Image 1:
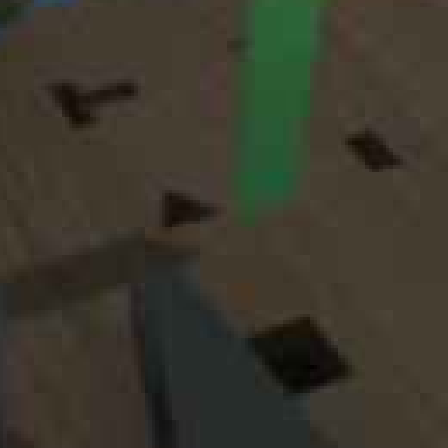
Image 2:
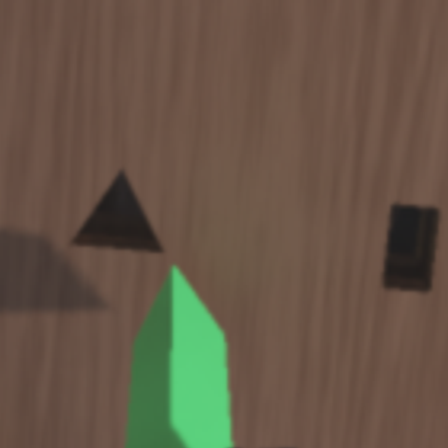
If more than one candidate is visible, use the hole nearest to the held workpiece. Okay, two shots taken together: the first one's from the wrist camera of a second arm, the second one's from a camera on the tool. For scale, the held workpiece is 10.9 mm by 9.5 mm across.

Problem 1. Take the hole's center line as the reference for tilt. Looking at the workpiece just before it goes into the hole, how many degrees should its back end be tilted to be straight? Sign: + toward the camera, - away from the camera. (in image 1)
-3°
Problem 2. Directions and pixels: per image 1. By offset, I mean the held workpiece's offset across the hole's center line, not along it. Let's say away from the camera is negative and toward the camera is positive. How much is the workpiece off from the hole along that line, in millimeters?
+4.8 mm
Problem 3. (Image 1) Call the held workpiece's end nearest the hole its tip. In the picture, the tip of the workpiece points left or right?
left
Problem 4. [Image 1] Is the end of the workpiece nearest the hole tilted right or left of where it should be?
left
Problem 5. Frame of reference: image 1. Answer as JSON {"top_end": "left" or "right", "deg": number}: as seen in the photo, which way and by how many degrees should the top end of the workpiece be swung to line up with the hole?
{"top_end": "left", "deg": 4}
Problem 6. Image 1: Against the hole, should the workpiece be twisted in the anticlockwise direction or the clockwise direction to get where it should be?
clockwise
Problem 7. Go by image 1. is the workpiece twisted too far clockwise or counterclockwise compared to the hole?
counterclockwise
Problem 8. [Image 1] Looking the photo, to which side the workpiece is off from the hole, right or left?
Right
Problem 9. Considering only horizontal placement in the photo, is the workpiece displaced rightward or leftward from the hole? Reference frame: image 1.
It's displaced rightward.
